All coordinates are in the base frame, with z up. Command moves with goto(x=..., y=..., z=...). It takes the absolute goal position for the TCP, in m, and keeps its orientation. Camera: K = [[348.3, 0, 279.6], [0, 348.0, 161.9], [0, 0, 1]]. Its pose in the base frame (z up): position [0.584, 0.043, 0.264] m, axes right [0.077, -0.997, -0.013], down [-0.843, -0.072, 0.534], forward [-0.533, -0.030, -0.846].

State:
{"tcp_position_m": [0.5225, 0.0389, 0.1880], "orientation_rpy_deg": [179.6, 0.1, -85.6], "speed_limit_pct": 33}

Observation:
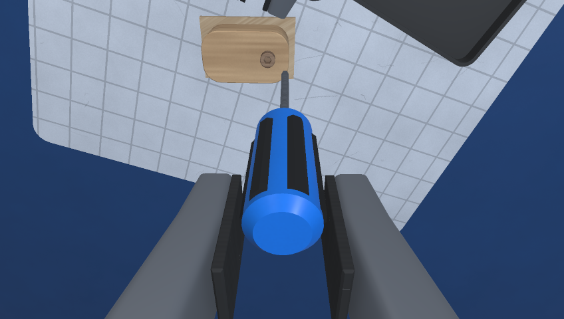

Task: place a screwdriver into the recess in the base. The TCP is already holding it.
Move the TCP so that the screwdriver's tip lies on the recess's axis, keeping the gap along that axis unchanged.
goto(x=0.5211, y=0.0491, z=0.1880)
